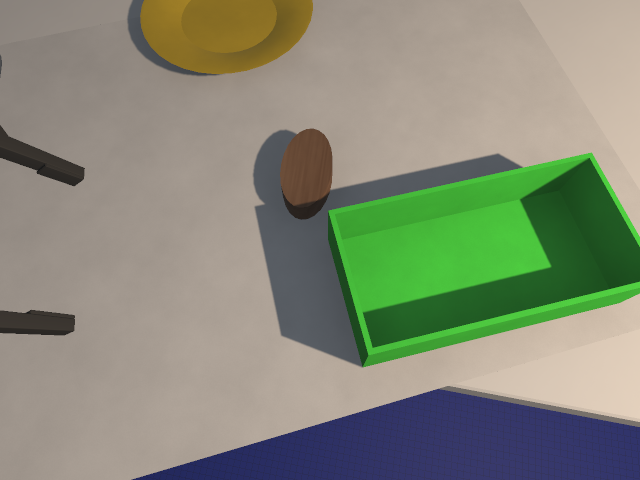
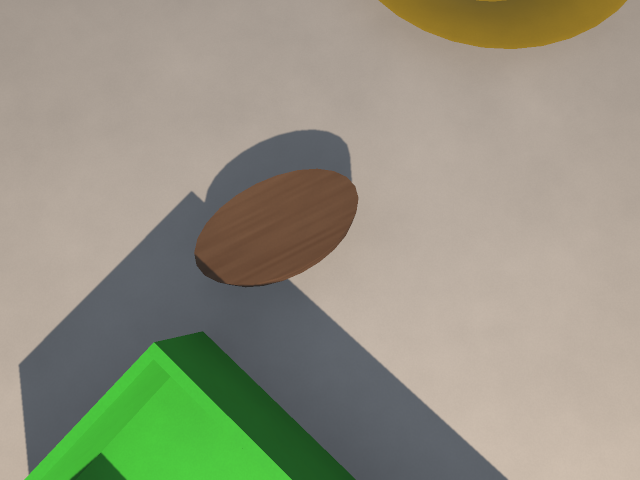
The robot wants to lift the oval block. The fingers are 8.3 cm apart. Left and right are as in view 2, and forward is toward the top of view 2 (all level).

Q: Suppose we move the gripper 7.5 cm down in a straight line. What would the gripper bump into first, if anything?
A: Nothing
